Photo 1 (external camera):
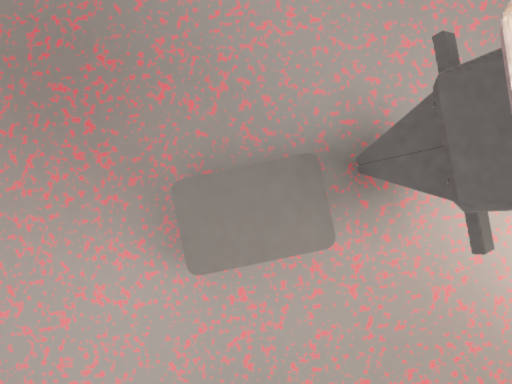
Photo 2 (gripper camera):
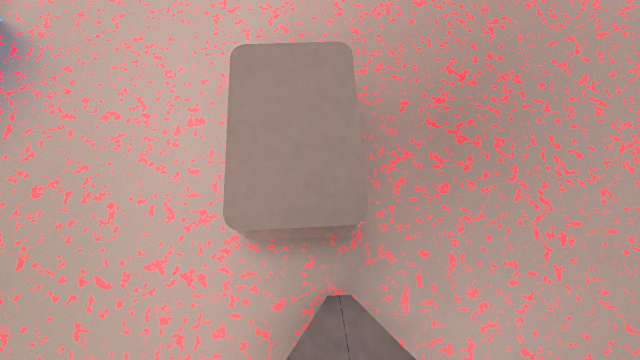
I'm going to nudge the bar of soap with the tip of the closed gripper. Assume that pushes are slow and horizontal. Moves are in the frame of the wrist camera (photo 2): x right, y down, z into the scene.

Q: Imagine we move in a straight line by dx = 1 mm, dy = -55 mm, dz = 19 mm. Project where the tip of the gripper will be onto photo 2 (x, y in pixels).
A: (339, 171)

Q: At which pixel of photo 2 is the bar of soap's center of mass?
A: (295, 139)

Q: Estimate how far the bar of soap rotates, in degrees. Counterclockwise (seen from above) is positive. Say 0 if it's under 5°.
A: 14
